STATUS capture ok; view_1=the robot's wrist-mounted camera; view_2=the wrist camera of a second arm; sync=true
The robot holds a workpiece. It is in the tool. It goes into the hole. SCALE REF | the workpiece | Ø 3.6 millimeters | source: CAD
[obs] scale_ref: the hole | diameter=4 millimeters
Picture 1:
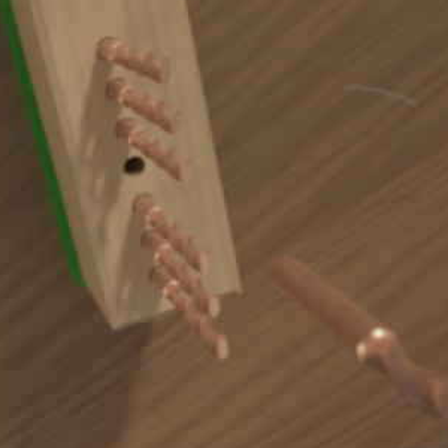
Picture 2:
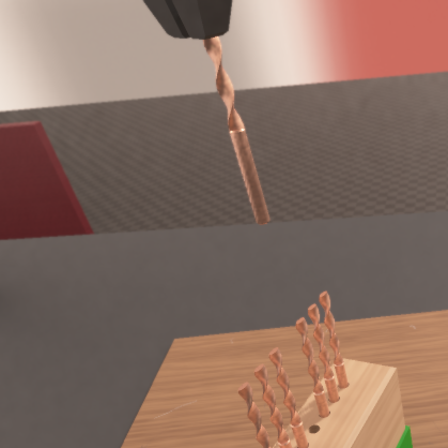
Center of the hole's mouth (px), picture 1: [134, 166]
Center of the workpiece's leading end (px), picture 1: [286, 271]
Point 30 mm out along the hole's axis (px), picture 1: [176, 202]
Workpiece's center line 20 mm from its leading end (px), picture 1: [360, 332]
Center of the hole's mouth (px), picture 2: [314, 429]
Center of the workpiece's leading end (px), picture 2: [263, 222]
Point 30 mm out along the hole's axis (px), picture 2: [295, 362]
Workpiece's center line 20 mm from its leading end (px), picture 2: [241, 147]
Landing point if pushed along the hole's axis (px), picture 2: [319, 424]
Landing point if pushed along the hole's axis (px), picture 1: [134, 153]
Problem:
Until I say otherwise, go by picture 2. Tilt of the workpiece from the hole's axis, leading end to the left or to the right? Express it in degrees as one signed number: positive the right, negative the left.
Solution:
1
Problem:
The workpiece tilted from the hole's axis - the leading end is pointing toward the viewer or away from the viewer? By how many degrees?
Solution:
0°
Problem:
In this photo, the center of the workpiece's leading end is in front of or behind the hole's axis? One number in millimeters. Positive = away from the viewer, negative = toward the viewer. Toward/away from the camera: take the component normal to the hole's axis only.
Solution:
1.5
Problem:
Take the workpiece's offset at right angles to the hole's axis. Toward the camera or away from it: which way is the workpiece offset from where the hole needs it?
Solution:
Away
